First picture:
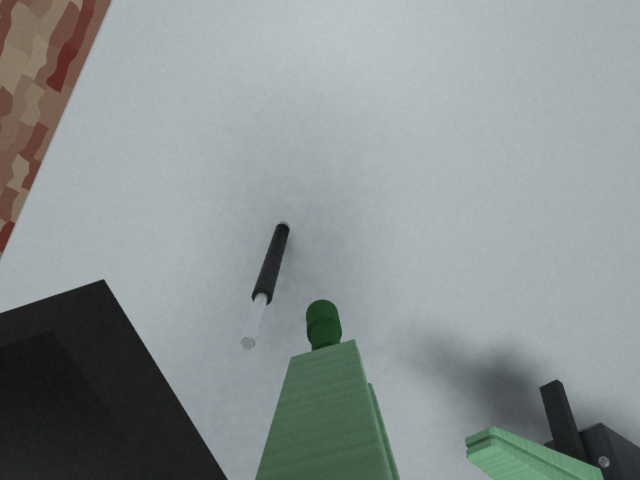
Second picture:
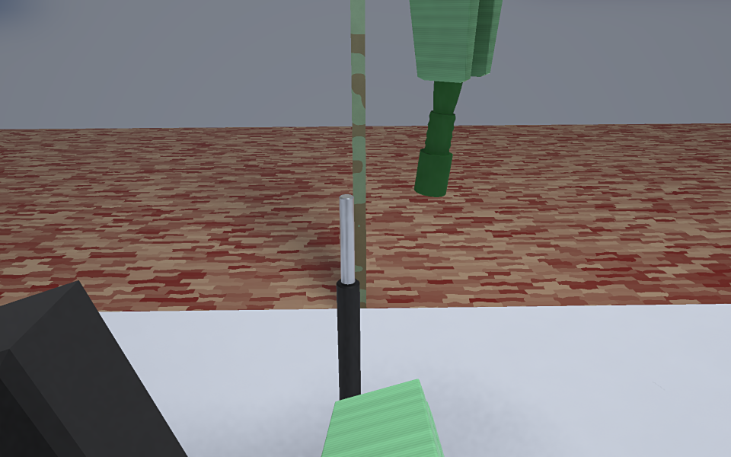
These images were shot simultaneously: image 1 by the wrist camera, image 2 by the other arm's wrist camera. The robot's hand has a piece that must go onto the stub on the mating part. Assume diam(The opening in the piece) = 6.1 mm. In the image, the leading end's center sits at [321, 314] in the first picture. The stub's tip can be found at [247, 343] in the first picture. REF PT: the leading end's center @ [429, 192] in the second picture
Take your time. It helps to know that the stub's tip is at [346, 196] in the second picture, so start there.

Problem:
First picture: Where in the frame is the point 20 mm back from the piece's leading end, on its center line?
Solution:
[325, 340]
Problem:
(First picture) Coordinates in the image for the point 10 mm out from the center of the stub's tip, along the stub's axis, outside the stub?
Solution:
[242, 359]
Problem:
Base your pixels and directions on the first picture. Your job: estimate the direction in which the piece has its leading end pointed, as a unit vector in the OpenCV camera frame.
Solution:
[-0.05, -0.25, 0.97]
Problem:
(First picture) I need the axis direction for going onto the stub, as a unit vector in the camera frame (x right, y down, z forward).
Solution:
[0.02, -0.35, 0.94]
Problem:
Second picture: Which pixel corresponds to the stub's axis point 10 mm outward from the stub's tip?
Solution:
[346, 171]
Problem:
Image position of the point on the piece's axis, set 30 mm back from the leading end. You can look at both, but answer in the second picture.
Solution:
[443, 109]
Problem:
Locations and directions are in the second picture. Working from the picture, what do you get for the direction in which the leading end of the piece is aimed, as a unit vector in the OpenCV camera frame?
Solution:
[-0.12, 0.93, 0.36]
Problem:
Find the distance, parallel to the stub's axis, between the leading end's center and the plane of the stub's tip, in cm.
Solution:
0.6 cm
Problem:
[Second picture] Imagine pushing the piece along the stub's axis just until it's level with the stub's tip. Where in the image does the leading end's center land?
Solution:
[429, 207]
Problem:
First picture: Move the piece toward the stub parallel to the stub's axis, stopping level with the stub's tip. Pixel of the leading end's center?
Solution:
[322, 305]
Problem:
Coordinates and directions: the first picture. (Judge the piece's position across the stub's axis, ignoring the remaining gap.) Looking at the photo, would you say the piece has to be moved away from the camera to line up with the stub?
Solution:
Yes
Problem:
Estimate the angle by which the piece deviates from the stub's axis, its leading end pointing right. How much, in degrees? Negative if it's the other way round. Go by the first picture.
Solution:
-3
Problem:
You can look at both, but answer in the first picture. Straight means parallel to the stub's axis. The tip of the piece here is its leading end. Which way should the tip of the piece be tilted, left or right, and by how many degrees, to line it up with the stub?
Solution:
Right, 3 degrees
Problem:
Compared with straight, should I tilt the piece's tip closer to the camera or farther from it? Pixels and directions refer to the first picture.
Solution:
Closer to the camera.
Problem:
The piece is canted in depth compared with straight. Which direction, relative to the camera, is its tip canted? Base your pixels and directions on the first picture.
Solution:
Away from the camera
